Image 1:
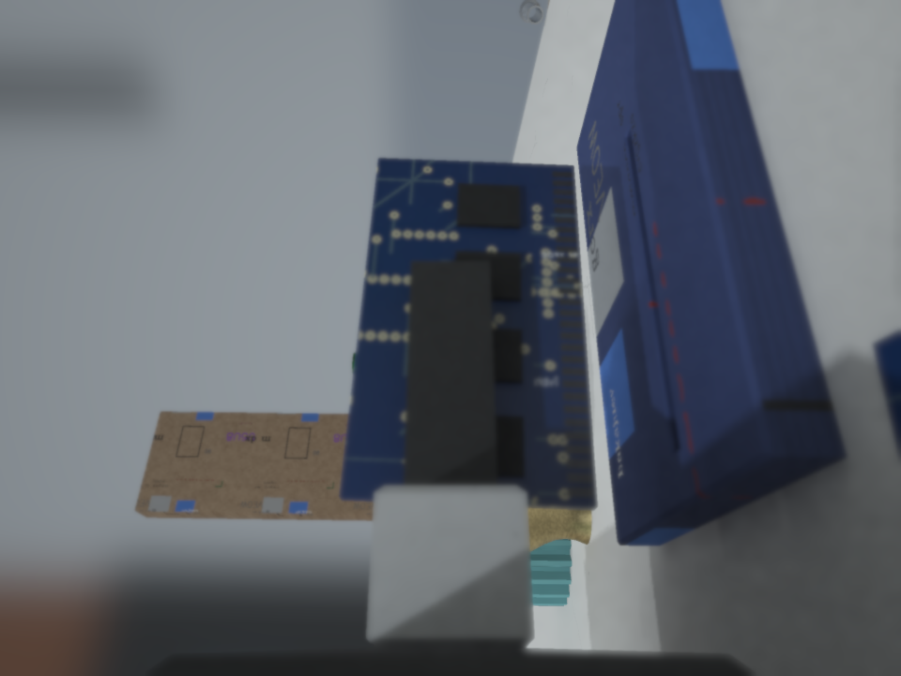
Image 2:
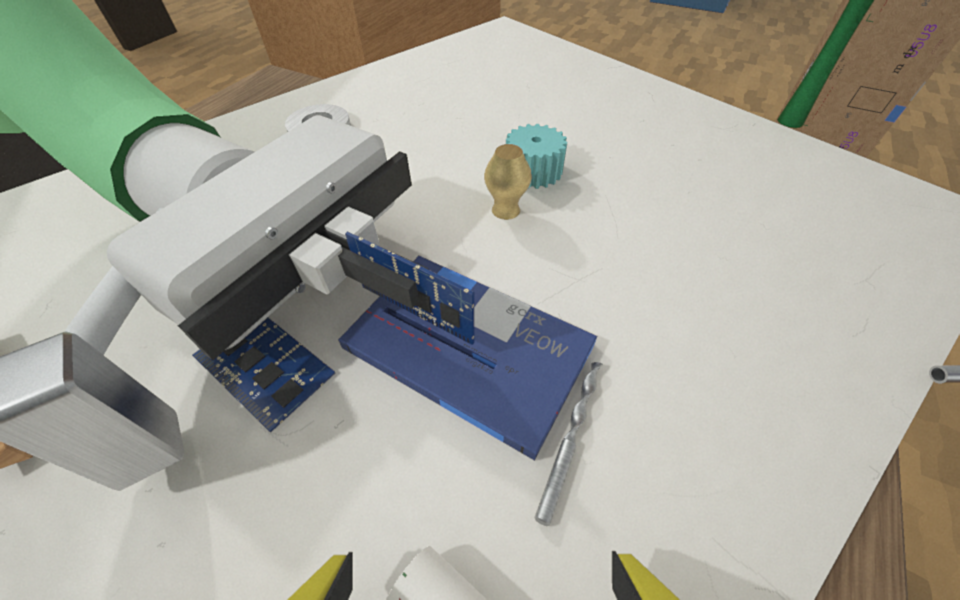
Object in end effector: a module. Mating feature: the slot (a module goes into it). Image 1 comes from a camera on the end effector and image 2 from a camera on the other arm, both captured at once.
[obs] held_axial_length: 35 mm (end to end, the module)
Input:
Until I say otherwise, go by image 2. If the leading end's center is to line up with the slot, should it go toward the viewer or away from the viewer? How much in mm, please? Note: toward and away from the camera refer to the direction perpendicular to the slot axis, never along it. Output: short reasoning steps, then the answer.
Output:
Image 2: leading end at [416, 314], slot at [437, 335]
Image 1: leading end at [583, 315], slot at [648, 269]
Let g be the gap along the axis, d the offset away from image 2's camera, and s the offset to the right in image 2
s ≈ -7.7 mm
In image 2 it looks 11.1 mm out along the axis: 0.56 g + 0.83 d + 0.03 s = 11.1
In image 1 it looks 9.4 mm out along the axis: 0.95 g + 0.07 d + 0.29 s = 9.4
Solving: g = 11.8 mm, d = 5.7 mm
Answer: 5.7 mm toward
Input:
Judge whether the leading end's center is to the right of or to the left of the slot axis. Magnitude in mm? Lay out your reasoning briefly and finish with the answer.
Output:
Leading end at [416, 314], slot at [437, 335]
Gap along the axis ≈ 11.8 mm
Pushed straight in, it lands at [419, 329]
Its miss has a component of 16.6 px to the left
Scale that way ≈ 2.17 px/mm
Offset = 16.6 / 2.17 = 7.6 mm
Answer: 7.6 mm left
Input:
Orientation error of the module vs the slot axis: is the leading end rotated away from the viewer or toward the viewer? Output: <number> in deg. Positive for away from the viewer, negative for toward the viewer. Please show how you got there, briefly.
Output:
If it were straight, the module would be seen about 38° from end-on
It's seen about 36° from end-on
Its tail end leans 38 - 36 = 2° toward the viewer, so its leading end points away from the viewer
Answer: 2
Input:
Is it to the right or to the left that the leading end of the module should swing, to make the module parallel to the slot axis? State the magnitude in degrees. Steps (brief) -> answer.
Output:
Leading end at [416, 314]
30 mm back along its center line: [407, 269]
If it were straight, that would be at [406, 268]
The difference has a component of 0.8 px to the right
At about 2.58 px/mm, that's 0.8 / 2.58 = 0.3 mm
Its tail end leans asin(0.3 / 30) = 1° that way, so its leading end points to the left
Answer: 1 degree right
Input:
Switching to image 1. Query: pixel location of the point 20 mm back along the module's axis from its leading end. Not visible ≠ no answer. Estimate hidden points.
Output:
[457, 310]
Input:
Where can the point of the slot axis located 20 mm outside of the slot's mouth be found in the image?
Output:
[528, 268]
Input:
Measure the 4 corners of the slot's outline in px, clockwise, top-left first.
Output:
[629, 125], [679, 447], [672, 453], [624, 137]
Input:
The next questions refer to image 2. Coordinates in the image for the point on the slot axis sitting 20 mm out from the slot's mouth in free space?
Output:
[433, 309]
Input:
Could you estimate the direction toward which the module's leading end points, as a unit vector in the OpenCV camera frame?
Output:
[0.00, 0.61, 0.79]
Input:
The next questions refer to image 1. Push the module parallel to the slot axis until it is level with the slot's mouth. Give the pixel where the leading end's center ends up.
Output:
[658, 316]
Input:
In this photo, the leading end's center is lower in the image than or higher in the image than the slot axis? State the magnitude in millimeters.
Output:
7.5 mm lower
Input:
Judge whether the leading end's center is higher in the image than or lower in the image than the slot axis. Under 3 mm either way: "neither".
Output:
lower
